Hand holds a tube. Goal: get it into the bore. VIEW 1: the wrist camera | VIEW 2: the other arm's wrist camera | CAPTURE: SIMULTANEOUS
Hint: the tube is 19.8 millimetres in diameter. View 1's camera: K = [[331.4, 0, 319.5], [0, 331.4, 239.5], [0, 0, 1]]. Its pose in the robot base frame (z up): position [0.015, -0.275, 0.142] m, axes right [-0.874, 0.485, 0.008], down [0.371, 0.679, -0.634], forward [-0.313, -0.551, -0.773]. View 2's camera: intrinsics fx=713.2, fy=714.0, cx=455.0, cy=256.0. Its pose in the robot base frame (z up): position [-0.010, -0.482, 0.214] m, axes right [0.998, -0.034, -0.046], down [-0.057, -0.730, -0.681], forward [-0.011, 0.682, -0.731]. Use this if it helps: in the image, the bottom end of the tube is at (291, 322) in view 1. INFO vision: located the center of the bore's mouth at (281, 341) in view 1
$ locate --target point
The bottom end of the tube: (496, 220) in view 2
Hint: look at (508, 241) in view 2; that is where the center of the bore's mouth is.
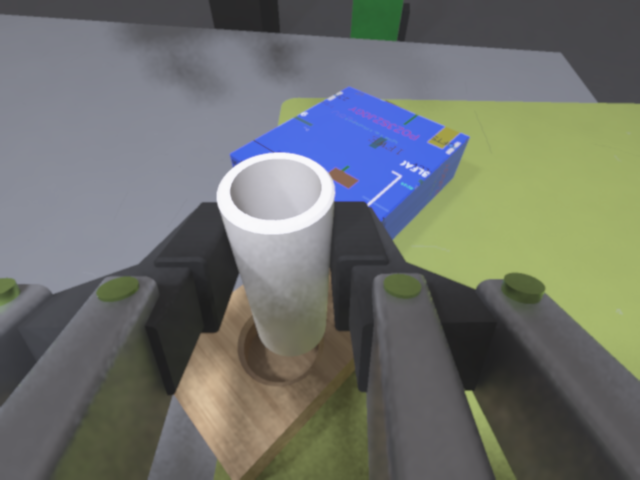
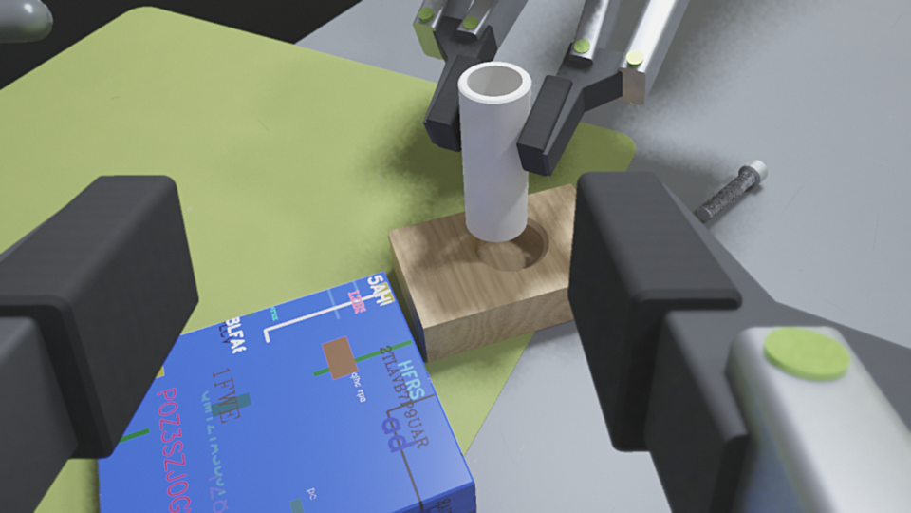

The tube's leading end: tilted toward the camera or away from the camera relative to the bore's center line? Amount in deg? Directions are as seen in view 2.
toward, 1 degree

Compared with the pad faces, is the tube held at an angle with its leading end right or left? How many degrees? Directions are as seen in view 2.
right, 1 degree

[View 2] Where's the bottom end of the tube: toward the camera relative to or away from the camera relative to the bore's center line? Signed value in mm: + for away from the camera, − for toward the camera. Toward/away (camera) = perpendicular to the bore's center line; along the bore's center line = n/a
+0.1

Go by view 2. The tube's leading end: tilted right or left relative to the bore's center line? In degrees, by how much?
0 degrees
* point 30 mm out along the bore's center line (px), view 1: (270, 291)
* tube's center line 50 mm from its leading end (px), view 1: (277, 197)
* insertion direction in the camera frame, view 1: [-0.01, 0.63, 0.77]
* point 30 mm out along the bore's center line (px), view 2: (509, 172)
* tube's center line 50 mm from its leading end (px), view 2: (494, 88)
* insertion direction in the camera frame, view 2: [0.05, 0.68, 0.73]
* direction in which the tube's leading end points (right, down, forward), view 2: [0.05, 0.69, 0.72]
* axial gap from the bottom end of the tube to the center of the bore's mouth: 9.7 mm
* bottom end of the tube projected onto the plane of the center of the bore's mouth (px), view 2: (496, 241)
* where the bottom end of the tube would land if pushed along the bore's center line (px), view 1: (293, 336)

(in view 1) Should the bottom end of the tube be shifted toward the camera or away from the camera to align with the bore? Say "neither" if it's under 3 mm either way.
neither

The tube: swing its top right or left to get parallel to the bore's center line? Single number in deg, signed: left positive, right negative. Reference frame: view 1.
0
